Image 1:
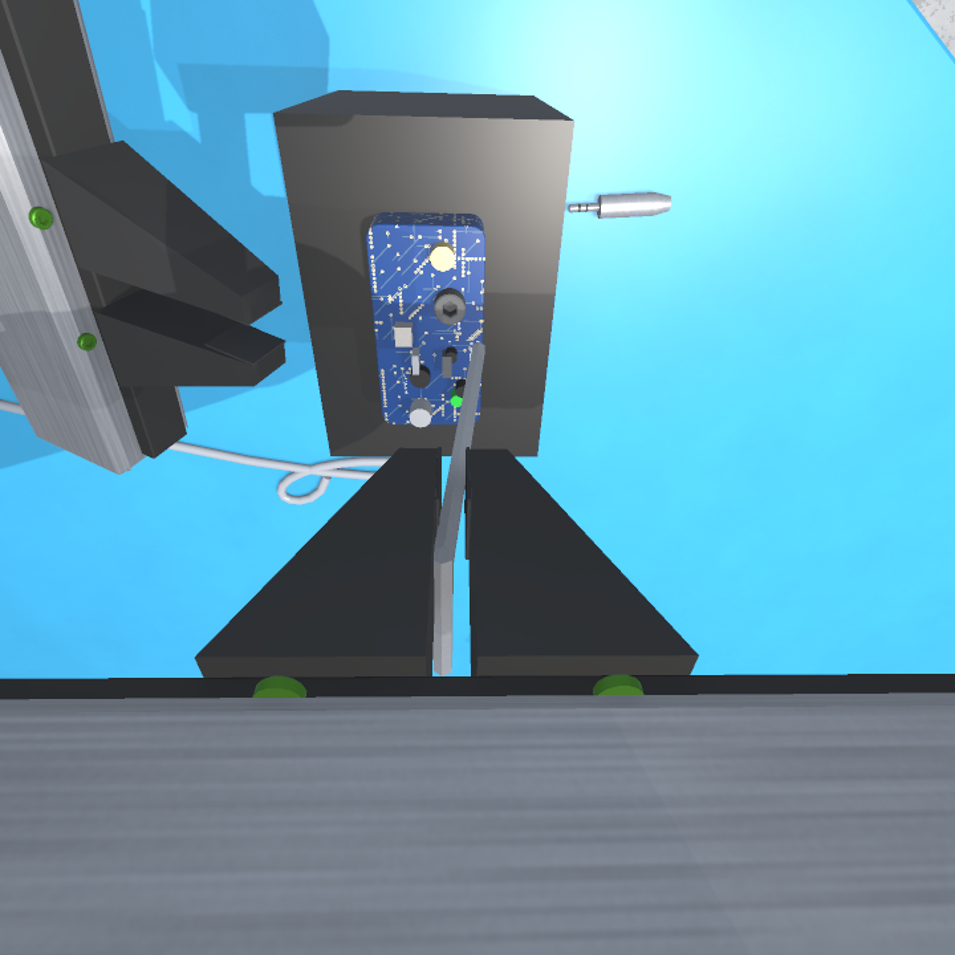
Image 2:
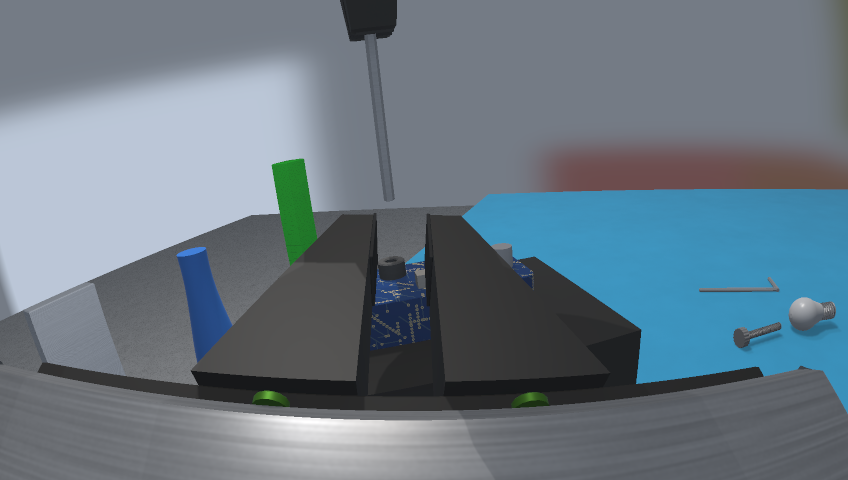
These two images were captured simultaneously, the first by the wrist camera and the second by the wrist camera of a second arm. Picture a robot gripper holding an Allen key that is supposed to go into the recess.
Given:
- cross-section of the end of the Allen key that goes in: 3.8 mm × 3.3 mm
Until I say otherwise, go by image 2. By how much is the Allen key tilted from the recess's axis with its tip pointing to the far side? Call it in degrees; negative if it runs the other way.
5.8
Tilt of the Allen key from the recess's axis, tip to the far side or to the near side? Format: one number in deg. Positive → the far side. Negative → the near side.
5.8
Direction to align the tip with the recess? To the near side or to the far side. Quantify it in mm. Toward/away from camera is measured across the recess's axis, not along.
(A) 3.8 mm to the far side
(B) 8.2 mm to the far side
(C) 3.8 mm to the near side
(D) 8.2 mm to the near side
D
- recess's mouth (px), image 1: [449, 310]
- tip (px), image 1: [478, 348]
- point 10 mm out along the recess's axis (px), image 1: [449, 323]
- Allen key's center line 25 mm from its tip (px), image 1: [471, 393]
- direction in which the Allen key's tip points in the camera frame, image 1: [0.07, -0.61, 0.79]
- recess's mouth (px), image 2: [390, 260]
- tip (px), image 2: [389, 200]
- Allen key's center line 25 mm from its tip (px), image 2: [380, 128]
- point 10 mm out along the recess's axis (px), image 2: [386, 231]
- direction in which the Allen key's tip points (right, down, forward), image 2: [0.10, 0.93, 0.36]
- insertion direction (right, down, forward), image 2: [0.12, 0.96, 0.26]
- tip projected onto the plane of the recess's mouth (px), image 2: [396, 252]
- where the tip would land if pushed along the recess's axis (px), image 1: [477, 320]
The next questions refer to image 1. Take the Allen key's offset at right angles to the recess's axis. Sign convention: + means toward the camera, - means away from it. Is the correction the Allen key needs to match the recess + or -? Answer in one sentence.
The correction is +.
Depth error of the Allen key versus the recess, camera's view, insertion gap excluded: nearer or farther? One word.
farther
